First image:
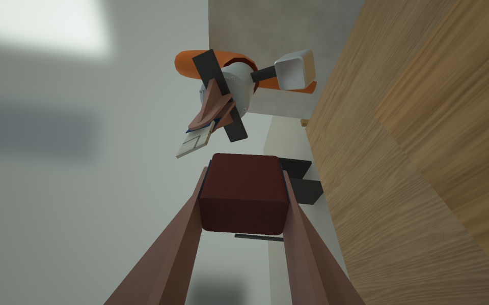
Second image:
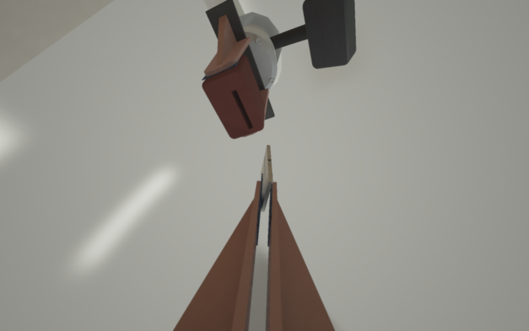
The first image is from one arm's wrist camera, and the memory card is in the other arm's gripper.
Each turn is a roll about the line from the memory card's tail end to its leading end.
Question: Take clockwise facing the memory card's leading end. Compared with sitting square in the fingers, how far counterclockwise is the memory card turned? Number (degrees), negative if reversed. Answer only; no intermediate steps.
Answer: 7

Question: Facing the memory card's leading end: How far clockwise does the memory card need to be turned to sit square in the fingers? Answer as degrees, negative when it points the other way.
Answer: 7

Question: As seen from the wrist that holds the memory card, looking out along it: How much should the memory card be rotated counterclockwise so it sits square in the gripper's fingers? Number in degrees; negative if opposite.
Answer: 7
